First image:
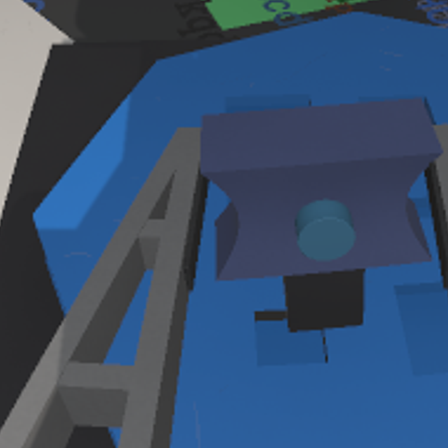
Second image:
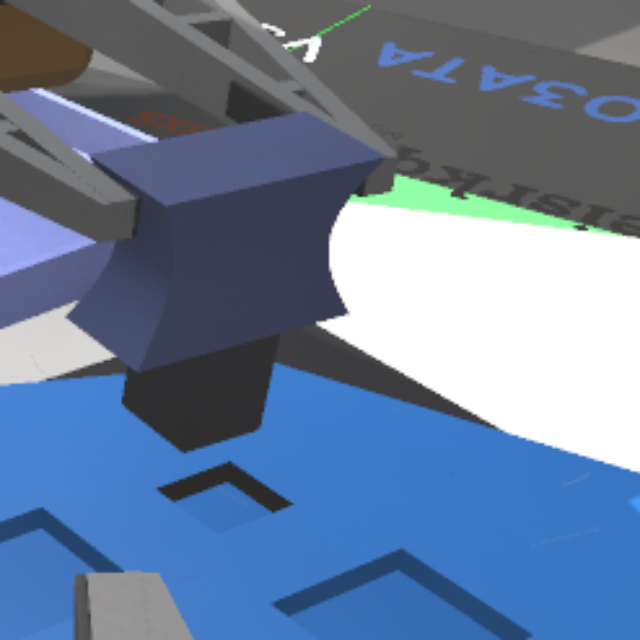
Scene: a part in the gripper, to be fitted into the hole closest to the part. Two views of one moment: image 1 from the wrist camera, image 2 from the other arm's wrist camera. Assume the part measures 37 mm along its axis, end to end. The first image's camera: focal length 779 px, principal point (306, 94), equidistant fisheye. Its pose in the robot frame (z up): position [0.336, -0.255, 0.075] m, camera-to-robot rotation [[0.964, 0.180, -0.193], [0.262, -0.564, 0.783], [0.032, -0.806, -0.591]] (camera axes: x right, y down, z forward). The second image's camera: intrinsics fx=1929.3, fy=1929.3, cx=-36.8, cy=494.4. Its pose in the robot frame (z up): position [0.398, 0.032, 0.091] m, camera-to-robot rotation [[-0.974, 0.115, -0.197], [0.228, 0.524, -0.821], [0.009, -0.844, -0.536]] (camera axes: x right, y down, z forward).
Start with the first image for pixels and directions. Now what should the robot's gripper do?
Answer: Tilt the part's top 4 deg right and 4 deg closer to the camera, pivoting on its leading end. Shift the part 0.0055 m left and 0.0014 m farther from the camera. Then slide it straight in.
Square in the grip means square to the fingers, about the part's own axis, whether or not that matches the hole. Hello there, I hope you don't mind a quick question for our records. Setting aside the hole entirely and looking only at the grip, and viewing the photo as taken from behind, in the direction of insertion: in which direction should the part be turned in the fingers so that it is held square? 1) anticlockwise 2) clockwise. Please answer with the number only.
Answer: 2
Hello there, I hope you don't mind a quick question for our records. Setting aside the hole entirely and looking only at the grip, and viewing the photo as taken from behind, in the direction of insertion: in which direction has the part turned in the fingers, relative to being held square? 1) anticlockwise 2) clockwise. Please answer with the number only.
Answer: 1
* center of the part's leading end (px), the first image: (321, 303)
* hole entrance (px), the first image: (290, 336)
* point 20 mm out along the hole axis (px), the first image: (292, 267)
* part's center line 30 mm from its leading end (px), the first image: (318, 169)
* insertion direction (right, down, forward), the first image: [-0.03, 0.81, 0.59]
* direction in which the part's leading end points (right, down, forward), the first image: [0.03, 0.84, 0.54]
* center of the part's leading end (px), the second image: (189, 419)
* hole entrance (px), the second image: (224, 496)
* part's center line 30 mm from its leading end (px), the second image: (230, 207)
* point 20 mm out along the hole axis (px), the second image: (236, 363)
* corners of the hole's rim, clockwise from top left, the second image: (154, 488), (229, 461), (294, 504), (218, 534)
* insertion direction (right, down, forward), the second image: [-0.01, 0.84, 0.54]
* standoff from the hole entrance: 0.0125 m
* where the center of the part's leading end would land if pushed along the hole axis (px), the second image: (183, 500)
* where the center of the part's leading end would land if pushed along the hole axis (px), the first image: (318, 343)
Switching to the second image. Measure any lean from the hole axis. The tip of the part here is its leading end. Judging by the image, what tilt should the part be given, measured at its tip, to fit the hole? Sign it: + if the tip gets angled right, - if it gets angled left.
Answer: 5°
